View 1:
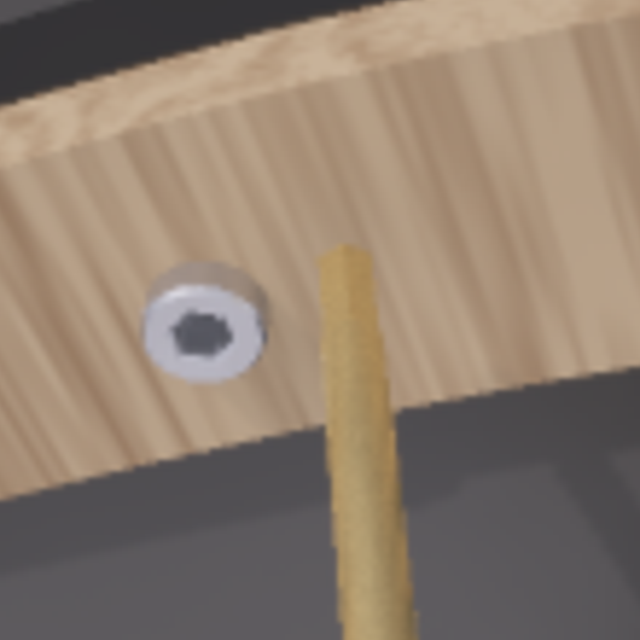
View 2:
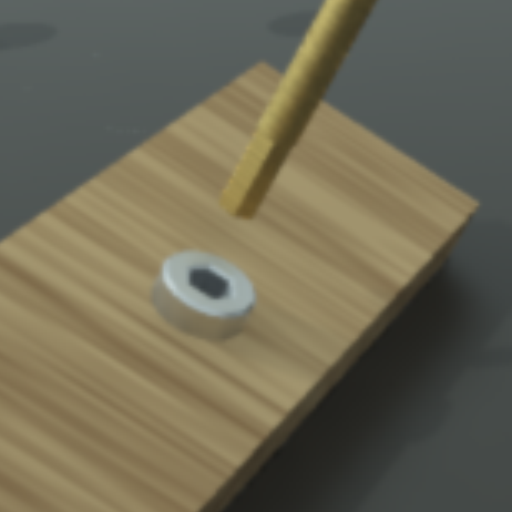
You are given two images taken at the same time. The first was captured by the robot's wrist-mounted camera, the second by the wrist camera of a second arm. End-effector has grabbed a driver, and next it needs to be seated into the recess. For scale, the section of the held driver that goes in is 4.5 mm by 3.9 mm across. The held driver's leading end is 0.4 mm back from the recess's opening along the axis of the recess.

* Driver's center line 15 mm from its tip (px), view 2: (298, 96)
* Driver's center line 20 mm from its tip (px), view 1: (360, 432)
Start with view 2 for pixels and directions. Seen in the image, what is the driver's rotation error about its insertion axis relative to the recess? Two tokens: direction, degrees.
clockwise 15
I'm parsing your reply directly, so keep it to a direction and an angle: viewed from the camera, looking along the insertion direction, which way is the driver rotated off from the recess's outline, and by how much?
clockwise 15°
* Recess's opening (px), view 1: (202, 338)
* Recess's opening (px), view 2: (211, 281)
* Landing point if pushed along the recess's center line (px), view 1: (345, 262)
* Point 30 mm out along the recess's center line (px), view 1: (153, 616)
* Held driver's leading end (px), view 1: (345, 265)
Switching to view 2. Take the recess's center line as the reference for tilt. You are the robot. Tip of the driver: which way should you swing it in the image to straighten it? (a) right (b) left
a
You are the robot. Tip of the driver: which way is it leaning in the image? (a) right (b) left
b
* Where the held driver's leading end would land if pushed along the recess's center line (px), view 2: (234, 211)
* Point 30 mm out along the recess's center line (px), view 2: (330, 49)
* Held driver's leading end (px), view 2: (236, 209)
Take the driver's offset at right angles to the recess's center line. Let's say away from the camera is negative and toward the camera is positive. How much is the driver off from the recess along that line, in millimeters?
-13 mm
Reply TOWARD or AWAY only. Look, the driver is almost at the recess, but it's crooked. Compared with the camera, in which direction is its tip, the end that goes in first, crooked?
TOWARD
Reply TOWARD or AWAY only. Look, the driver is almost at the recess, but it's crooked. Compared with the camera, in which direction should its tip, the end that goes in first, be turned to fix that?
AWAY
